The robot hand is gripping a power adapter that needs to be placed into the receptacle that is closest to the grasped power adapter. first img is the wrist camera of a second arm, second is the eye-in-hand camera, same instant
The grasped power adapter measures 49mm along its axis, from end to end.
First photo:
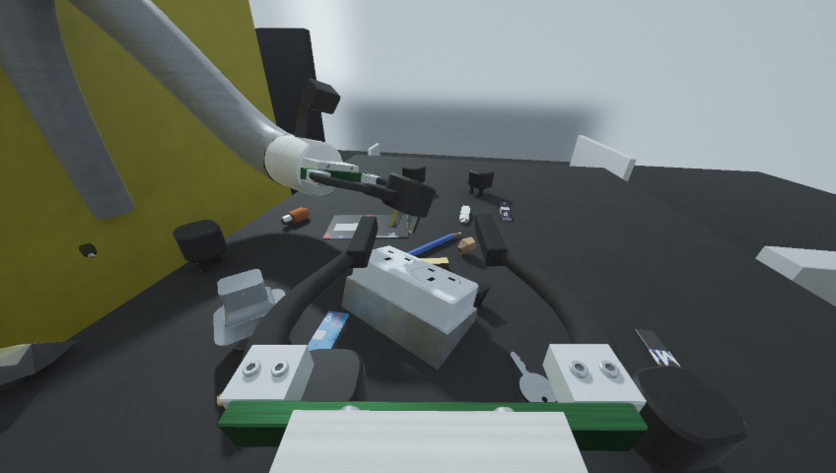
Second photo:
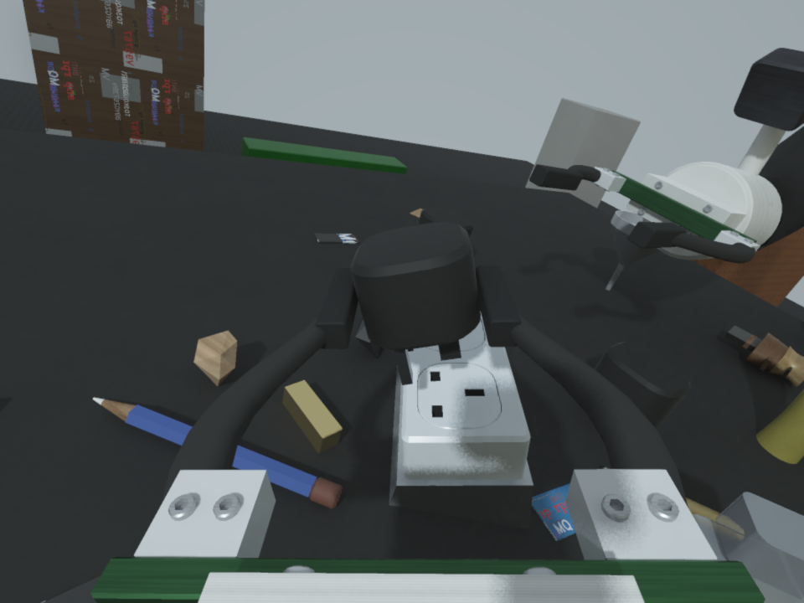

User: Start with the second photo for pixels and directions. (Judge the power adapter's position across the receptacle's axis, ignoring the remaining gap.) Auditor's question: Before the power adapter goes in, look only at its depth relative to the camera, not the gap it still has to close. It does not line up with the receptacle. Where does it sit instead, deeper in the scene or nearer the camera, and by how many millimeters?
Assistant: Nearer the camera, 10.4 mm
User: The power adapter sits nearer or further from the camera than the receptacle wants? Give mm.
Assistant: Nearer, 10.4 mm.
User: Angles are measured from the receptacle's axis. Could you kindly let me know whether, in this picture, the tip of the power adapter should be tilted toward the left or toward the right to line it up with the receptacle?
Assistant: The tip should be tilted toward the left.
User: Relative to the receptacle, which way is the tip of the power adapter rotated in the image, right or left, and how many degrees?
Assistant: Right, 9 degrees
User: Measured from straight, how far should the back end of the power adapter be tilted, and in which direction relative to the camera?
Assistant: 5°, toward the camera
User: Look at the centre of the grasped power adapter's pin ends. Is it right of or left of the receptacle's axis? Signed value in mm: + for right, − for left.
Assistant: -10.9
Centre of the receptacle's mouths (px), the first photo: [392, 257]
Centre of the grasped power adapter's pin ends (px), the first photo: [397, 227]
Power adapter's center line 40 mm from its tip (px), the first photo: [410, 189]
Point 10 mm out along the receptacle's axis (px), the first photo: [394, 247]
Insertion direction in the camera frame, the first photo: [-0.18, 0.94, 0.28]
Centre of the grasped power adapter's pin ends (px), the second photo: [432, 360]
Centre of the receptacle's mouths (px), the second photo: [457, 392]
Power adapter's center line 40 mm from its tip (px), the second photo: [414, 267]
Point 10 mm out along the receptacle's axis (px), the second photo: [458, 375]
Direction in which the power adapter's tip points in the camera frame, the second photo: [0.19, 0.89, 0.42]
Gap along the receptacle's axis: 26.4 mm
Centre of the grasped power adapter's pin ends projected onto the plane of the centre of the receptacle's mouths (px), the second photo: [432, 408]
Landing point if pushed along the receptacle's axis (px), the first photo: [393, 252]
